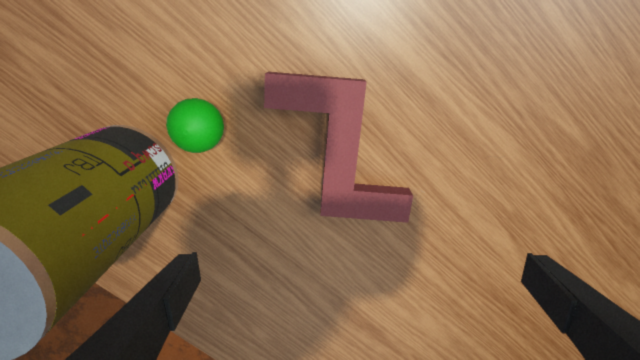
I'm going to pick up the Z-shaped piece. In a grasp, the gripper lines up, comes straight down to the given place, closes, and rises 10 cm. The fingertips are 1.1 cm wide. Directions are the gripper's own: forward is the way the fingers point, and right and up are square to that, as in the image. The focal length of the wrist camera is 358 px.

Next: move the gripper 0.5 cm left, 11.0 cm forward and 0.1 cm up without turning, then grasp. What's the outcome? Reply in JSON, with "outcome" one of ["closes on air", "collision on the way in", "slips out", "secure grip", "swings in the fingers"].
{"outcome": "closes on air"}
